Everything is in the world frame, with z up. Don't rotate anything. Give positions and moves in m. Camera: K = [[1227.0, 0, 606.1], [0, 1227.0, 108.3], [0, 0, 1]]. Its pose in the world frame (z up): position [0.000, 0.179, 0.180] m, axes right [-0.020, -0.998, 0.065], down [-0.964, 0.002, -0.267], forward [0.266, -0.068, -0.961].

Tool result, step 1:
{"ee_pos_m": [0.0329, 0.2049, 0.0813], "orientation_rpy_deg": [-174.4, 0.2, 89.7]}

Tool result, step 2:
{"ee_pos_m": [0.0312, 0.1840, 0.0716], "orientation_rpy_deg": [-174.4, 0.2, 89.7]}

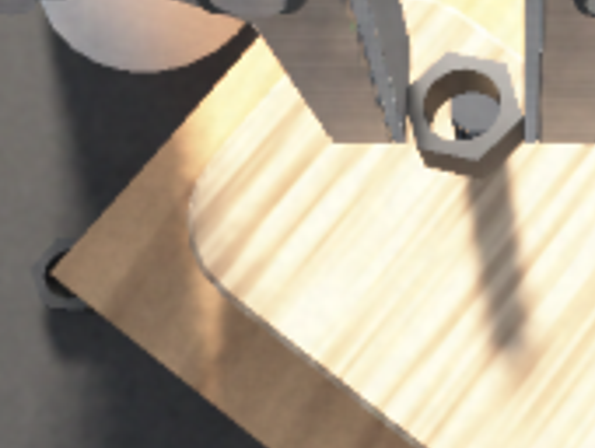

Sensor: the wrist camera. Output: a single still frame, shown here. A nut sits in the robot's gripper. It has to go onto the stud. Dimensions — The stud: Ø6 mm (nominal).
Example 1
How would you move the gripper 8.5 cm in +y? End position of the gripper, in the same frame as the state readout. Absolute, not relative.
[0.0312, 0.2690, 0.0716]
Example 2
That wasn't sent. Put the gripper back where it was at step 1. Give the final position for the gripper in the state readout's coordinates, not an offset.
[0.0329, 0.2049, 0.0813]
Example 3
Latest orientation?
[-174.4, 0.2, 89.7]
